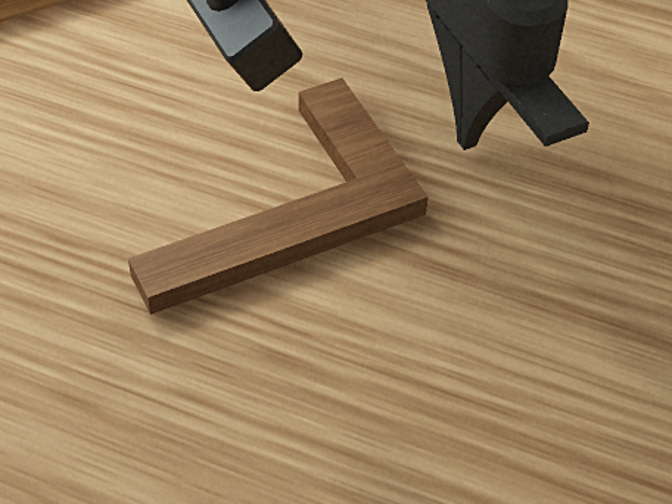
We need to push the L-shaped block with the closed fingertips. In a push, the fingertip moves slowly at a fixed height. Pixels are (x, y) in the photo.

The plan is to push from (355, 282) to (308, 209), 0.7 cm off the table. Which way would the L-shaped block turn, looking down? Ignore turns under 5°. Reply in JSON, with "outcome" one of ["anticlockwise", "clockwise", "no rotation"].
{"outcome": "no rotation"}
